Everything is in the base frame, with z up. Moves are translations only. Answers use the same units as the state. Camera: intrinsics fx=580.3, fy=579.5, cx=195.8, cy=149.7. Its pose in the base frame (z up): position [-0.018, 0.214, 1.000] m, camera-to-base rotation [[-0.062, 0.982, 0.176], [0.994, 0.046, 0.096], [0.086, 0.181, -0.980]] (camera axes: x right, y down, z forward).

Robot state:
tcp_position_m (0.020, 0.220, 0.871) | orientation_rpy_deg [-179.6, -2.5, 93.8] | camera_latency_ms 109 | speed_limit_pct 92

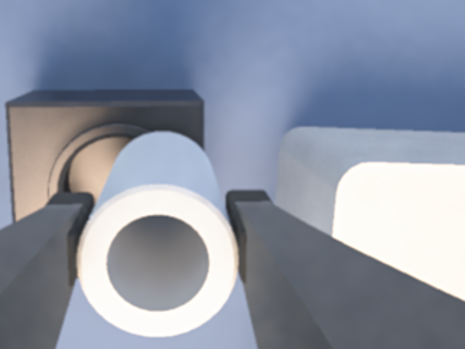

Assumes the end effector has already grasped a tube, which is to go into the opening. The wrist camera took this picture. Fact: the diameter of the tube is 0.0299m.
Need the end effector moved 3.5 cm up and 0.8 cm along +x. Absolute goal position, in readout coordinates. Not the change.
(0.028, 0.220, 0.906)
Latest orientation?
[-179.6, -2.5, 93.8]
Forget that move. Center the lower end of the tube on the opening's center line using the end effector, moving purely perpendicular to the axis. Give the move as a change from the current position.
(0.004, -0.012, 0.000)
